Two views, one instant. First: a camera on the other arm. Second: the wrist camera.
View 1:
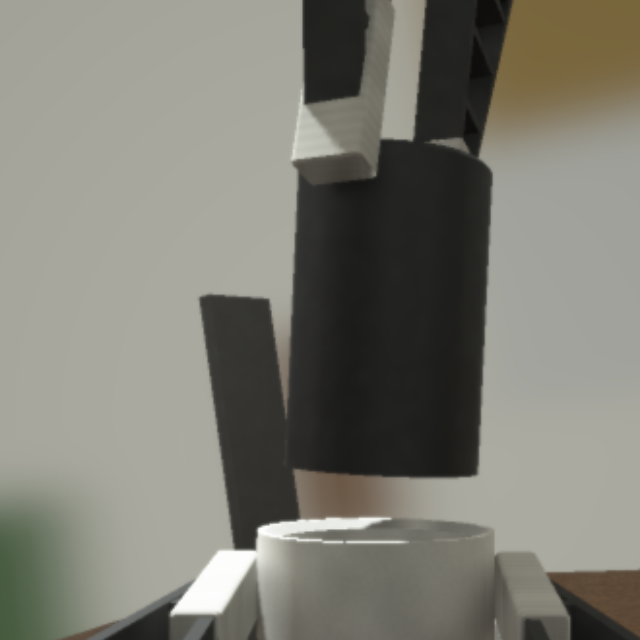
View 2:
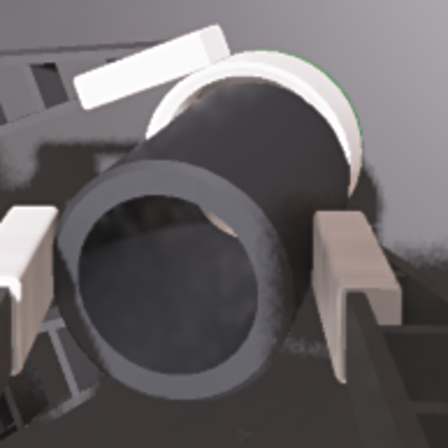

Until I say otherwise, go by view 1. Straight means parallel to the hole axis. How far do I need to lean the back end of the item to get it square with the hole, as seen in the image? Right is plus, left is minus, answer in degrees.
-3°
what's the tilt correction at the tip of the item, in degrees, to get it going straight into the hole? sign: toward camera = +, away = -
+2°
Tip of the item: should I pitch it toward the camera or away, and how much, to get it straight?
Toward, 2°
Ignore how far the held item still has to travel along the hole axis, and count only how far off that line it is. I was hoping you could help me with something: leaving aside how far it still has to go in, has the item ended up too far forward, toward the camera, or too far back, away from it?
back
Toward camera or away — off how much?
5.0 mm away from the camera.
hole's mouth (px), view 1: (376, 528)
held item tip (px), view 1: (381, 469)
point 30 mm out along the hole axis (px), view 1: (377, 378)
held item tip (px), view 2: (255, 175)
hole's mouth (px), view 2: (244, 166)
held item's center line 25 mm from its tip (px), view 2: (225, 212)
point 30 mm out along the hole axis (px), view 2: (210, 199)
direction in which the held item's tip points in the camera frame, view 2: [0.32, -0.17, 0.93]
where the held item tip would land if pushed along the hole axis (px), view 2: (266, 163)
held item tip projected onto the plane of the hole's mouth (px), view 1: (381, 526)
